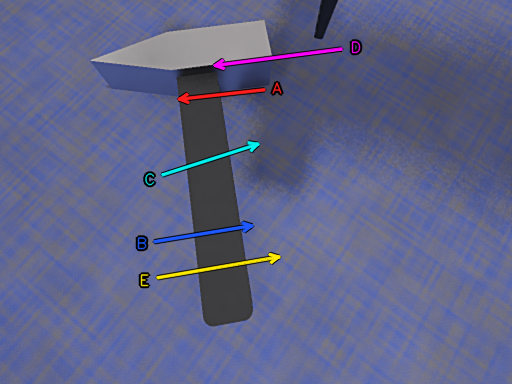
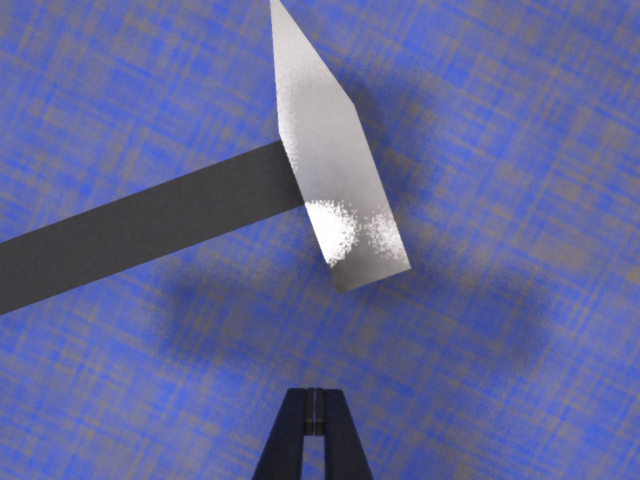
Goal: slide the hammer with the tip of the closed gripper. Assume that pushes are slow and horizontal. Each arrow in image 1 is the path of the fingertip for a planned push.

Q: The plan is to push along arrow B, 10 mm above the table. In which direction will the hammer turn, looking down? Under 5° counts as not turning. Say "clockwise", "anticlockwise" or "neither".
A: anticlockwise
